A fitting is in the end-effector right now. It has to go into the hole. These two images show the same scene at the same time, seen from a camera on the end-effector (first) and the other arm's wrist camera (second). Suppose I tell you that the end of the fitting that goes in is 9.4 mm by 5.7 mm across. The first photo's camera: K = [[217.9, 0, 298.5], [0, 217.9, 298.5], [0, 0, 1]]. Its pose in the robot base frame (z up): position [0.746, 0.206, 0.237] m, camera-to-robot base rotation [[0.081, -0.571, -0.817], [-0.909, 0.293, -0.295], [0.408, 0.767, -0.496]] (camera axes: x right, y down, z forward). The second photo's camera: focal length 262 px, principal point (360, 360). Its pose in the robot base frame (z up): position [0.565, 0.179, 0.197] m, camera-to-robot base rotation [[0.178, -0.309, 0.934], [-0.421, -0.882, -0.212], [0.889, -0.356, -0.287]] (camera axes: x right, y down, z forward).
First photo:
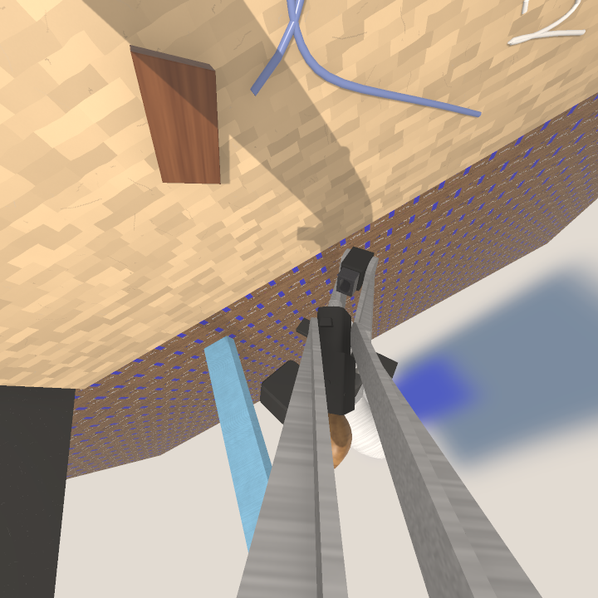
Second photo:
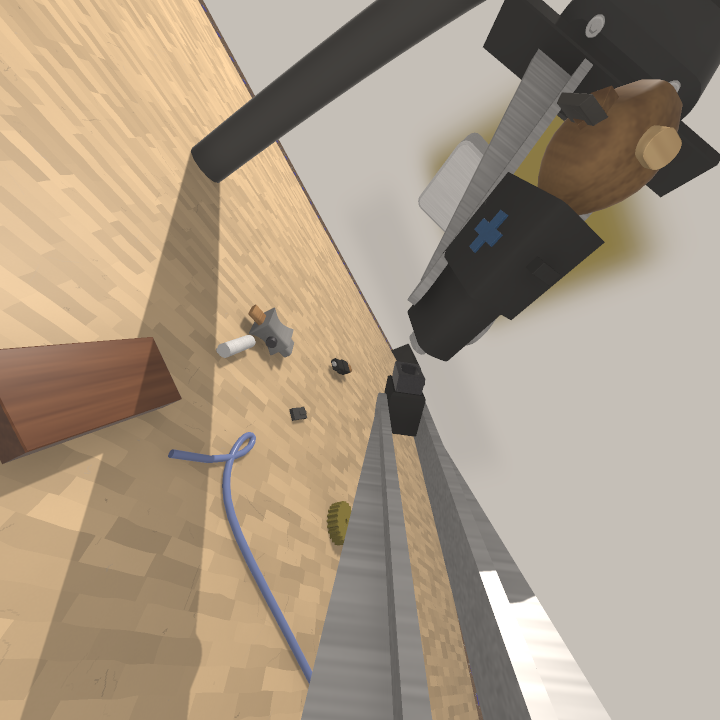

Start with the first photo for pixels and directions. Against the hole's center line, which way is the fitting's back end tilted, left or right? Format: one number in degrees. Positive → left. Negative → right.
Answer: -27.8
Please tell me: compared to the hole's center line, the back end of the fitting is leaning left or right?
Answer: Right
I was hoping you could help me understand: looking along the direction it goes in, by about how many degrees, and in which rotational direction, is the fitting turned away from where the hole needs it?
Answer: 14.5° counterclockwise
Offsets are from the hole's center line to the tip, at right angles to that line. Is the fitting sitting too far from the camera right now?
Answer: Yes
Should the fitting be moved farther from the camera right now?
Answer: No
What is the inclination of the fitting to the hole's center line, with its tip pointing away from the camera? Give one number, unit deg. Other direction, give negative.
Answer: -13.7
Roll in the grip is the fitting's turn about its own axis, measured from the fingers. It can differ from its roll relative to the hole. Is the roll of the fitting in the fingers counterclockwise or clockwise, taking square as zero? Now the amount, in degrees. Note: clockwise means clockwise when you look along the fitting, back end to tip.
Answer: 28.4° counterclockwise
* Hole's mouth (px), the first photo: (344, 286)
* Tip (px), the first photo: (335, 302)
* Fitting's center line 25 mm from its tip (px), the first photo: (333, 352)
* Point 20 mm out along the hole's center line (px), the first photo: (327, 313)
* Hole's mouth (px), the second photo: (409, 368)
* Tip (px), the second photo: (416, 344)
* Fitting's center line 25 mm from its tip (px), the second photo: (471, 288)
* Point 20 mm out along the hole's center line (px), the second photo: (422, 315)
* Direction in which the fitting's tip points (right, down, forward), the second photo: [-0.50, 0.62, 0.61]
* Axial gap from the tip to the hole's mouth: 10 mm
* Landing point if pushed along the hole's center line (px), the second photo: (410, 371)
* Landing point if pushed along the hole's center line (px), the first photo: (344, 289)
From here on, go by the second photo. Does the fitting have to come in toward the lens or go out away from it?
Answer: out
